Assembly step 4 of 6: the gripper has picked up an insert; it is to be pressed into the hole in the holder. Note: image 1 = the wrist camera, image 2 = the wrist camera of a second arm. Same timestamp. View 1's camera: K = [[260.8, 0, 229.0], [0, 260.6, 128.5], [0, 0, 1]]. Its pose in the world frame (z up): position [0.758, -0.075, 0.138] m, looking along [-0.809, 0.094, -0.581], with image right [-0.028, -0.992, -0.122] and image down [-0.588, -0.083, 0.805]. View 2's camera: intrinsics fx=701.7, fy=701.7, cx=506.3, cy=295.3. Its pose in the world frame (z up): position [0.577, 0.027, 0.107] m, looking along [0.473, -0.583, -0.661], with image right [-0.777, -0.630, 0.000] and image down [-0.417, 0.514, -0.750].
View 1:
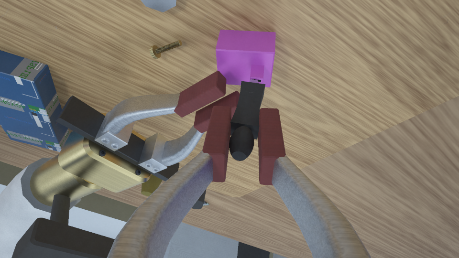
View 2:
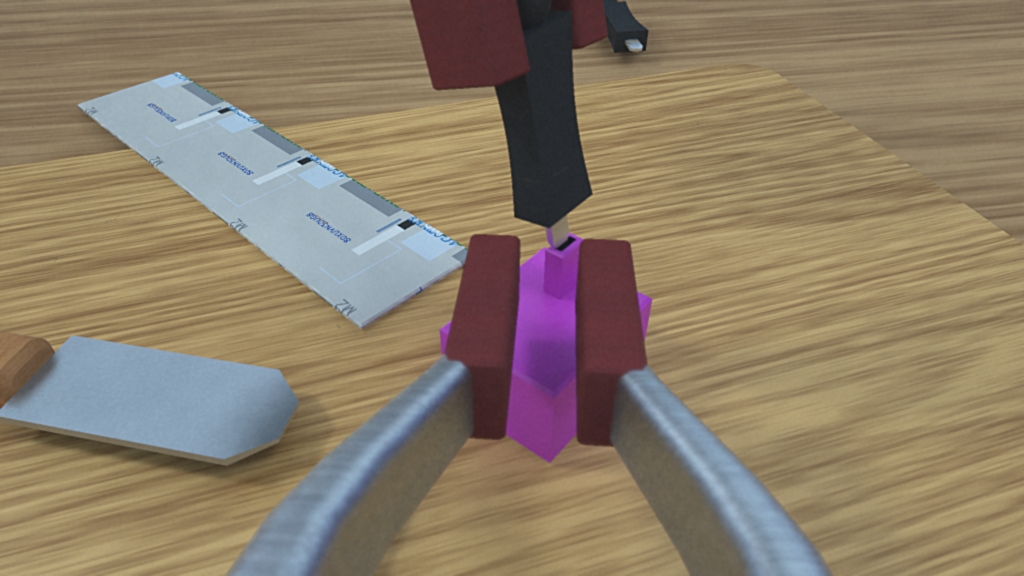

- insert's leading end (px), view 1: (254, 80)
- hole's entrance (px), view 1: (256, 80)
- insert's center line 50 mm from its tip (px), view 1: (242, 136)
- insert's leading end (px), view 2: (559, 243)
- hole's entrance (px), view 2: (565, 243)
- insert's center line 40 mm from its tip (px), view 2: (530, 57)
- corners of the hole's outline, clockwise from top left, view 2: (553, 248), (569, 235), (577, 239), (561, 252)
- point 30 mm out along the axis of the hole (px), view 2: (574, 114)
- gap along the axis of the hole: 1 mm
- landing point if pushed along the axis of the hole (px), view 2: (559, 245)
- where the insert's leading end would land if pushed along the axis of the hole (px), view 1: (254, 79)

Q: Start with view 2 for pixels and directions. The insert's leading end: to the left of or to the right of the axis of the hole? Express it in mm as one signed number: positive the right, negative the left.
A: -1

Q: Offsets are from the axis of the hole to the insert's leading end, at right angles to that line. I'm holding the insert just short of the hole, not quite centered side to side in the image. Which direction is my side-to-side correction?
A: Rightward.

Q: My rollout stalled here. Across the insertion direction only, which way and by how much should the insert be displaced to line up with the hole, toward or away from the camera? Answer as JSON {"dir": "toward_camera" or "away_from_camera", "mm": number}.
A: {"dir": "away_from_camera", "mm": 1}

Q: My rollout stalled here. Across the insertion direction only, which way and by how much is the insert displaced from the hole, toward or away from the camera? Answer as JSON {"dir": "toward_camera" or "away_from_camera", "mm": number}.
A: {"dir": "toward_camera", "mm": 1}

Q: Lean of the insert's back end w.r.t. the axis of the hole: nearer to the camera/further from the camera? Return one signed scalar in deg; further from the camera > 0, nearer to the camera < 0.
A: +3

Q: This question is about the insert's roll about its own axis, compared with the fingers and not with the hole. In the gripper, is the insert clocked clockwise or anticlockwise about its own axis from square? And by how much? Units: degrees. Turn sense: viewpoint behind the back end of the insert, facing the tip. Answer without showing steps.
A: clockwise, 3°

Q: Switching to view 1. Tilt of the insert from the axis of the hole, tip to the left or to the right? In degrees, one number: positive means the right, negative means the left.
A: +3

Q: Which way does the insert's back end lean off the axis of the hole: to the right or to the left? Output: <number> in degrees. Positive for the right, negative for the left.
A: -3
